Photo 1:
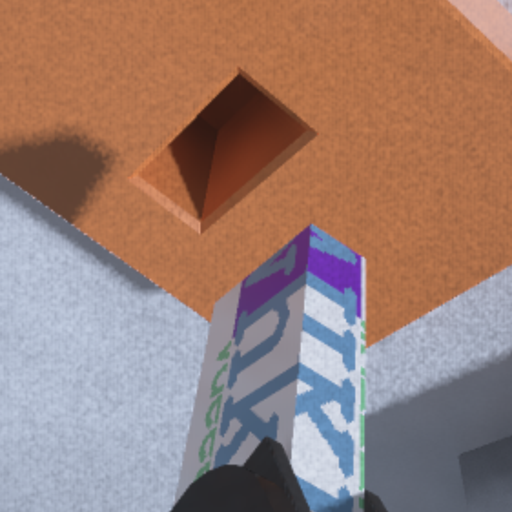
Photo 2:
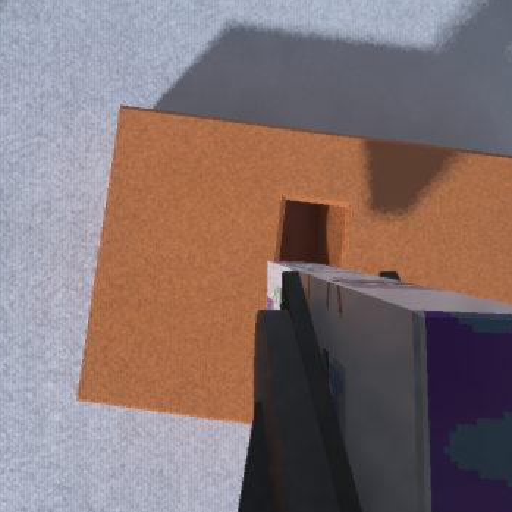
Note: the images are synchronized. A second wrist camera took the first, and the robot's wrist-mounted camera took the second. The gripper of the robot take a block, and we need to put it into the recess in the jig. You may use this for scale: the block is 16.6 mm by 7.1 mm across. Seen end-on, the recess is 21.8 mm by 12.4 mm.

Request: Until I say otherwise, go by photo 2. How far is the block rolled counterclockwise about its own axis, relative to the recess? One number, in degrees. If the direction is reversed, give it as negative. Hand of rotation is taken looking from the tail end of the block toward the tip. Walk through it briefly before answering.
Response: Across its tip, its midline runs from (289, 374) to (290, 261)
Matched to the recess, that would run from (284, 373) to (295, 262)
So it's rolled about 5° counterclockwise
Answer: 5
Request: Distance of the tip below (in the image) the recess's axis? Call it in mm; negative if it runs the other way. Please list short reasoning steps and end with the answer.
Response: Tip at (290, 316), recess at (311, 258)
Gap along the axis ≈ 26.0 mm
Pushed straight in, it lands at (271, 288)
Its miss has a component of 30.6 px down in the image
Scale that way ≈ 5.15 px/mm
Offset = 30.6 / 5.15 = 5.9 mm
Answer: 5.9
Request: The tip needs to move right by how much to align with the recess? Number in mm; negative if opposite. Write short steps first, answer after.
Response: Tip at (290, 316), recess at (311, 258)
Gap along the axis ≈ 26.0 mm
Pushed straight in, it lands at (271, 288)
Its miss has a component of 39.7 px left
Scale that way ≈ 5.03 px/mm
Offset = 39.7 / 5.03 = 7.9 mm
Answer: 7.9
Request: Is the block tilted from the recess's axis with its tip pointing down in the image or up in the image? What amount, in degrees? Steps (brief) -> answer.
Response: Tip at (290, 316)
50 mm back along its center line: (389, 410)
If it were straight, that would be at (390, 475)
The difference has a component of 63.8 px up in the image
At about 15.4 px/mm, that's 63.8 / 15.4 = 4.1 mm
Its tail end leans asin(4.1 / 50) = 5° that way, so its tip points down in the image
Answer: Down, 5°
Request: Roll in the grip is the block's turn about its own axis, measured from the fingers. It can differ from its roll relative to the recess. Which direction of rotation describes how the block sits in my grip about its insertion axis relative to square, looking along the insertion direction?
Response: Clockwise
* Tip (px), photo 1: (285, 281)
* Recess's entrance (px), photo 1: (217, 157)
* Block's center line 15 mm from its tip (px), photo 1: (273, 390)
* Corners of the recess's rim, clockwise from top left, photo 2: (286, 199), (347, 207), (336, 318), (274, 309)
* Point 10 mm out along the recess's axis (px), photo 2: (320, 264)
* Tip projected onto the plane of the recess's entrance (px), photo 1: (290, 156)
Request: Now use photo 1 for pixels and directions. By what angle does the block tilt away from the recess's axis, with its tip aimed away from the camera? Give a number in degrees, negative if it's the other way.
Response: -4
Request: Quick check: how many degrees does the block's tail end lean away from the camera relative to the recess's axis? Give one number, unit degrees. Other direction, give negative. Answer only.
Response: 4
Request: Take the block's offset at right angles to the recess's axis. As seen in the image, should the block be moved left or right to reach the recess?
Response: Left
